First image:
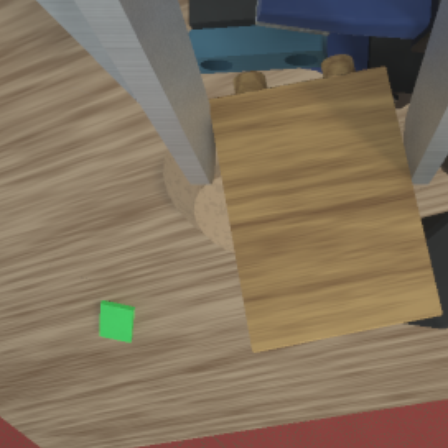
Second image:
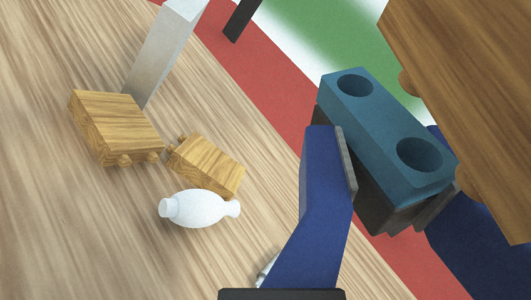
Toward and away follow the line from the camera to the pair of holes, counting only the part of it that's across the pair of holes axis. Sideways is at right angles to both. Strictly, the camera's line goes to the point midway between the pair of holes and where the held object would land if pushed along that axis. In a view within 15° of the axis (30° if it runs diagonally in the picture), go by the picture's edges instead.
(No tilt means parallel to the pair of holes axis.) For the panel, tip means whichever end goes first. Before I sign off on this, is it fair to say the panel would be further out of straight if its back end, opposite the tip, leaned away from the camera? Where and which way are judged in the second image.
No

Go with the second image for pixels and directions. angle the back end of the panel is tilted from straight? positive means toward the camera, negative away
+5°

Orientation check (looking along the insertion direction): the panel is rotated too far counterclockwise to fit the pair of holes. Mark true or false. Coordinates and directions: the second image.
False

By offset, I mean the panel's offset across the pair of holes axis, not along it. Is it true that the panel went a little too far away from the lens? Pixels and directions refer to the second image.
No

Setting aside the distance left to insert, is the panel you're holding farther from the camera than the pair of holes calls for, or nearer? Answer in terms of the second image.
Nearer

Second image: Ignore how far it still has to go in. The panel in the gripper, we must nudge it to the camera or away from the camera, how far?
Away from the camera, 0.7 mm.

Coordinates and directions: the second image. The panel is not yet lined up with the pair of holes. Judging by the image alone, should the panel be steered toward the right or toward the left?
Toward the left

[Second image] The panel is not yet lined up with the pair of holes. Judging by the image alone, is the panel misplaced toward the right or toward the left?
Toward the right

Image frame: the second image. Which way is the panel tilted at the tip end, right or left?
Left

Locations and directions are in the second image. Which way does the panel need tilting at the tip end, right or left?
Right

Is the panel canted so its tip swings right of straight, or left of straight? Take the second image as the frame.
Left
